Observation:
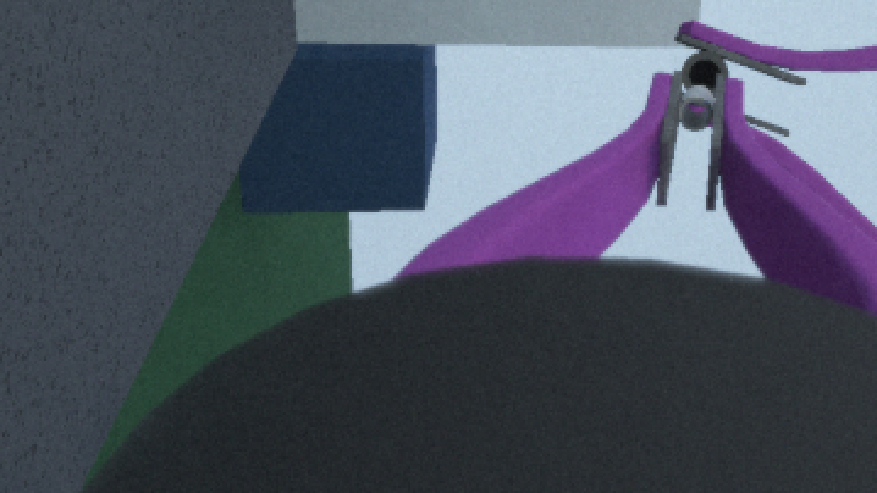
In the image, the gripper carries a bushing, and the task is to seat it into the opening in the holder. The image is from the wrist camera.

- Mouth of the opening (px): (704, 75)
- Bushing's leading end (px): (698, 101)
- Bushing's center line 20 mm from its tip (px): (695, 113)
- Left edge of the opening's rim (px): (689, 75)
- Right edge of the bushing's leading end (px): (714, 101)
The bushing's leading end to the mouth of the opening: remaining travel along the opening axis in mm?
Unclear when looking along the axis: probably 0 to 18 mm. A look from the side would help.
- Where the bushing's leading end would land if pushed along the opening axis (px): (697, 99)
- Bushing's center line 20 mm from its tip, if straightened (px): (699, 104)
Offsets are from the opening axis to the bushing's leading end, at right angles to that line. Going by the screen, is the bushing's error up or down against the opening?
The error is down on the screen.
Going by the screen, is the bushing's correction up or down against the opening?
The correction is up on the screen.
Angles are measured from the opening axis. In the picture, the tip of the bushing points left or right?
right
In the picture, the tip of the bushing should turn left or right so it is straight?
left
